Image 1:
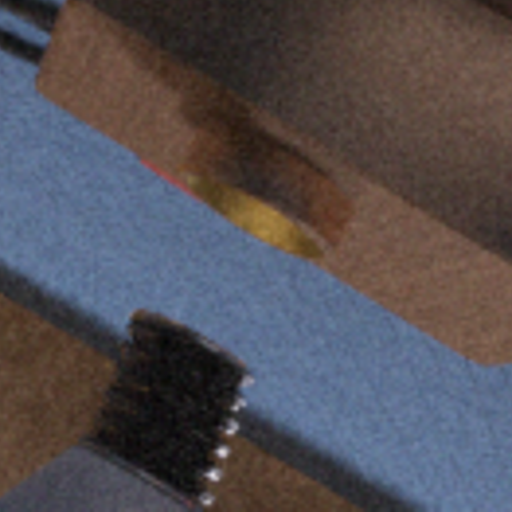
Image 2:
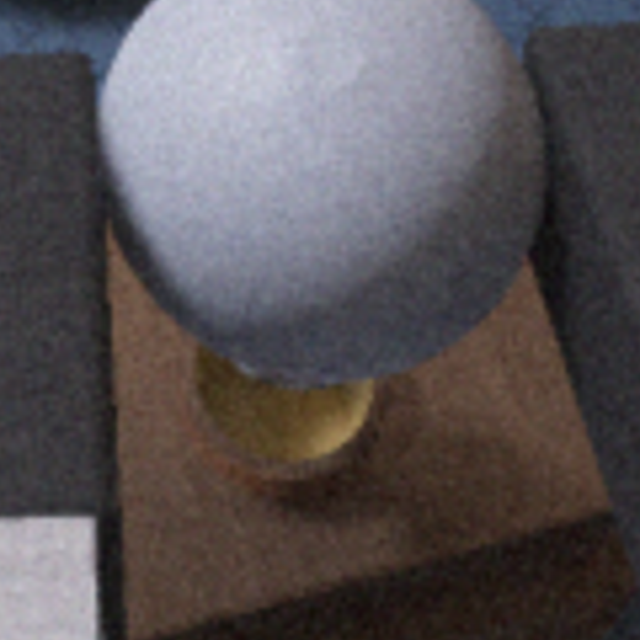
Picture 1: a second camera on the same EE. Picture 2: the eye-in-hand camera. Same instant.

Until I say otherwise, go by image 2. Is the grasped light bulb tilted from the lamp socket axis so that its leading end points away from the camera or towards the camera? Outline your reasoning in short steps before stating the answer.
If it were straight, the grasped light bulb would be seen about 22° from end-on
It's seen about 20° from end-on
Its tail end leans 22 - 20 = 2° towards the camera, so its leading end points away from the camera
So: away
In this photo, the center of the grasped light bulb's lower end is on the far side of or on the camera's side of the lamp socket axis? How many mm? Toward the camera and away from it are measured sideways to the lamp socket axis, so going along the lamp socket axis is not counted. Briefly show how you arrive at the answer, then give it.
Image 2: leading end at (297, 311), lamp socket at (282, 372)
Image 1: leading end at (194, 341), lamp socket at (253, 217)
Let g be the gap along the axis, d the offset away from image 2's camera, and s the offset to the right in image 2
s ≈ 0.2 mm
In image 2 it looks 5.1 mm out along the axis: 0.35 g + 0.94 d = 5.1
In image 1 it looks 13.5 mm out along the axis: 0.98 g + 0.16 d - 0.13 s = 13.5
Solving: g = 13.8 mm, d = 0.3 mm
So: far side, 0.3 mm
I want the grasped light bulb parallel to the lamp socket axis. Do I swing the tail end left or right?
right
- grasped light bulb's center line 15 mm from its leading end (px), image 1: (133, 494)
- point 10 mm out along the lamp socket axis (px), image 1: (213, 308)
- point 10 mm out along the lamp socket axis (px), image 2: (290, 330)
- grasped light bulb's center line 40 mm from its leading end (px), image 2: (321, 103)
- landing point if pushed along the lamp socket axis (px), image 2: (285, 370)
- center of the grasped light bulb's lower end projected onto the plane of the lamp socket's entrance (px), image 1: (250, 215)
